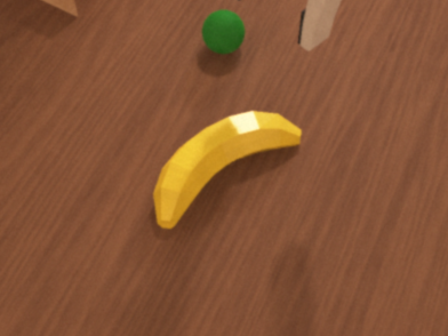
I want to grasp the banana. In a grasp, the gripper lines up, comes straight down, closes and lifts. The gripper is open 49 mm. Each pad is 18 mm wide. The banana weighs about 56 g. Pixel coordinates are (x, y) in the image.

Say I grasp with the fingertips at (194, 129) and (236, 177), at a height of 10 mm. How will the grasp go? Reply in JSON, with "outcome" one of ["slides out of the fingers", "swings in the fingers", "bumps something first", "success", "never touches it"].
{"outcome": "success"}
